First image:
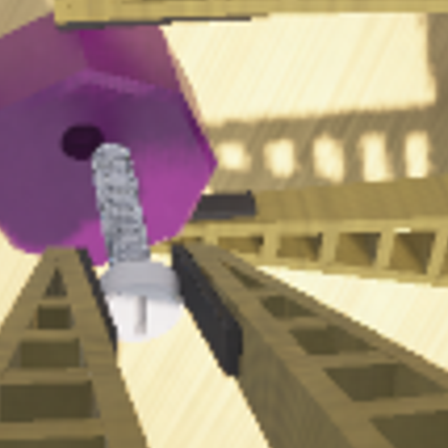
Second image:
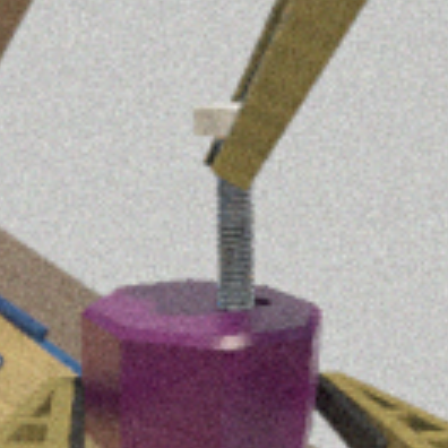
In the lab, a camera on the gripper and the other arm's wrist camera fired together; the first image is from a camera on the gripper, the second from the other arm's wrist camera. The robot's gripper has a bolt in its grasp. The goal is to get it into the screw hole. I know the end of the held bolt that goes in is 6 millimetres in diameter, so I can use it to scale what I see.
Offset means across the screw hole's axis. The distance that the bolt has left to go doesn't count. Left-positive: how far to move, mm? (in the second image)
-2 mm

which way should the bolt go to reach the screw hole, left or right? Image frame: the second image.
right

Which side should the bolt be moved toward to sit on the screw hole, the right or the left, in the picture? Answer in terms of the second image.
right

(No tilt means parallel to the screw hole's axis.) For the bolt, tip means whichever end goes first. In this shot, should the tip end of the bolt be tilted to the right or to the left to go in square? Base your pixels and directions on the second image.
It should be tilted to the left.

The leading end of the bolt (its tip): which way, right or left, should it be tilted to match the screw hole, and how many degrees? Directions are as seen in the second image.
Left, 2.1°

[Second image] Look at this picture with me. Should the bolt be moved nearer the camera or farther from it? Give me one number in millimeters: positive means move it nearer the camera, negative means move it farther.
-5 mm
